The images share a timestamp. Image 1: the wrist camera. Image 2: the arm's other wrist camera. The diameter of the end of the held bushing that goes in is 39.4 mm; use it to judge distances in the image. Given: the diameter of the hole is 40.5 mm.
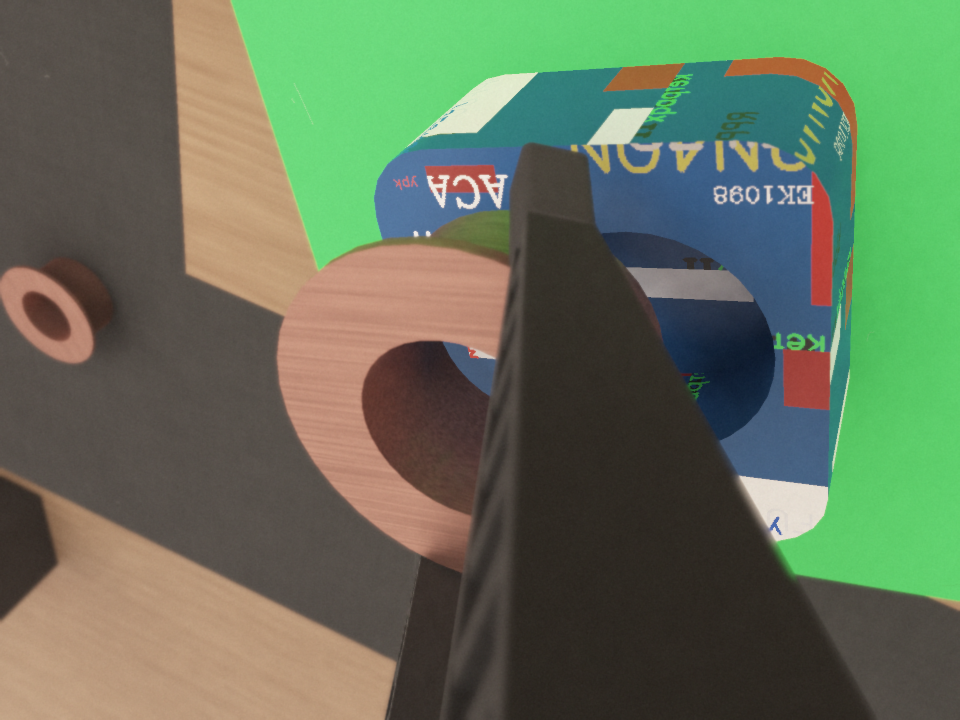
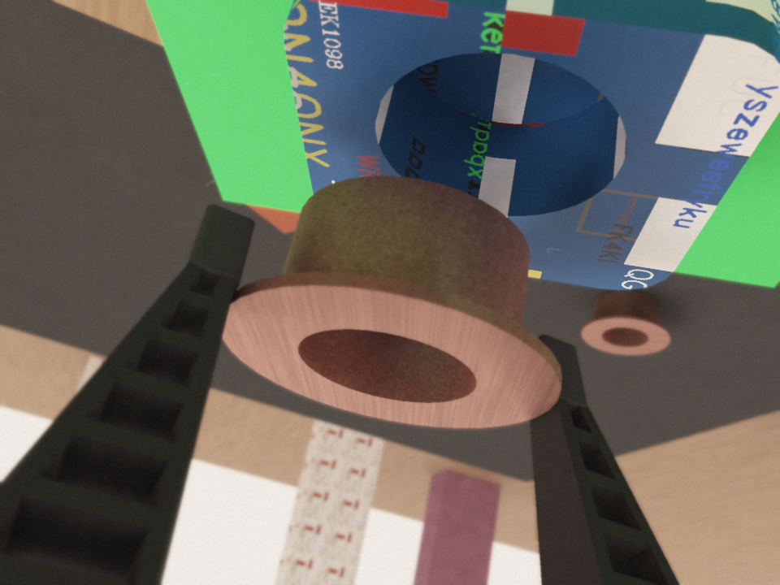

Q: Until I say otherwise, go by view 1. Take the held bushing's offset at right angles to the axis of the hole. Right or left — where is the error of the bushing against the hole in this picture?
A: Left

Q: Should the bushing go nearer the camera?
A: No
